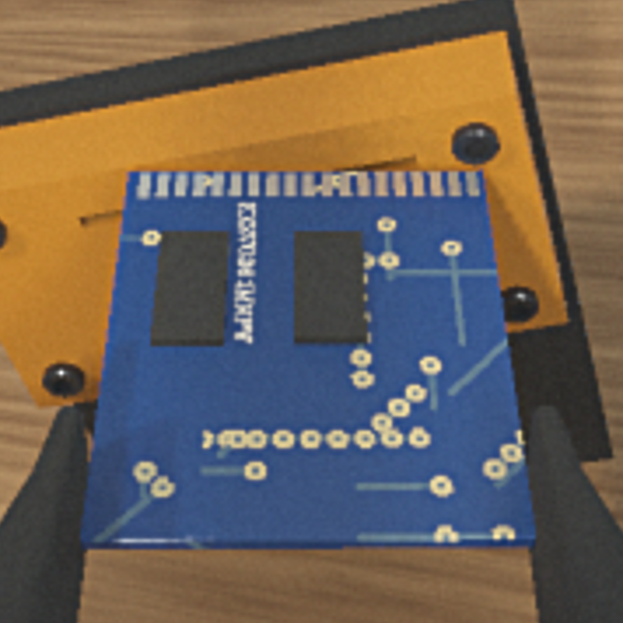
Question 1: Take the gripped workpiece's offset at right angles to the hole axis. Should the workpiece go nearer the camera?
No
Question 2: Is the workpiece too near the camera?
Yes
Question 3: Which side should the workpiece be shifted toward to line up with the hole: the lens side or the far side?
the far side
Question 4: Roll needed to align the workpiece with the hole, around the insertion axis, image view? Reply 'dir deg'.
ccw 14.3
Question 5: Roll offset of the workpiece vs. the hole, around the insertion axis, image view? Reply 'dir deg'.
cw 14.3
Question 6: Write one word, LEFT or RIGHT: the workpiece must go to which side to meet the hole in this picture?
LEFT
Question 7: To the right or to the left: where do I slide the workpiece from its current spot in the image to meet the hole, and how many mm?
To the left, 6.6 mm
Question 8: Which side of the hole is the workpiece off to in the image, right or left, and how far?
Right, 6.6 mm
